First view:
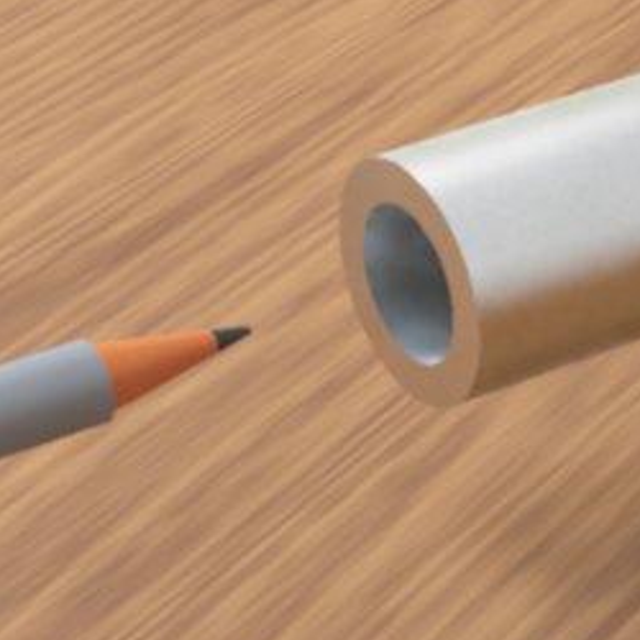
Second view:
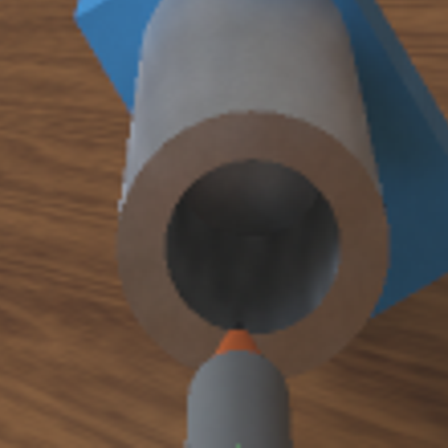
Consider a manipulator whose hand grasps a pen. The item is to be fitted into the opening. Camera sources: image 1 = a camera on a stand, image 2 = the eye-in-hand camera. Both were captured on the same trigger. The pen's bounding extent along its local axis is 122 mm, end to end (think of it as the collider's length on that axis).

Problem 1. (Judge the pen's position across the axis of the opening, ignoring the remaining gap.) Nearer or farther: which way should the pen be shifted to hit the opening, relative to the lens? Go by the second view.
Nearer
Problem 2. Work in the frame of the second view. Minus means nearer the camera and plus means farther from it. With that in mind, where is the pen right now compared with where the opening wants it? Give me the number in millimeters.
+1.2 mm
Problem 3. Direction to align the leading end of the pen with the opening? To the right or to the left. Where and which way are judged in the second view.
right
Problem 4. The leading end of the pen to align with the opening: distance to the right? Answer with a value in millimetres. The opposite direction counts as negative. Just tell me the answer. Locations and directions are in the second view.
1.4
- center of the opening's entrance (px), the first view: (407, 283)
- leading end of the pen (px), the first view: (249, 329)
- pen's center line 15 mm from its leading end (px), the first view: (101, 378)
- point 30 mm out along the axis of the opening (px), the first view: (118, 380)
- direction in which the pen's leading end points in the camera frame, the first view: [0.80, -0.30, 0.51]
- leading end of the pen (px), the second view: (238, 325)
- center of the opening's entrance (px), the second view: (252, 247)
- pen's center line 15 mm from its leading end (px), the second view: (238, 396)
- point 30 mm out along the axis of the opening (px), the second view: (257, 377)
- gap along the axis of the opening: 15.8 mm
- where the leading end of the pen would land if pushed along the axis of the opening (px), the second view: (237, 260)
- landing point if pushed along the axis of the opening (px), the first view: (397, 280)
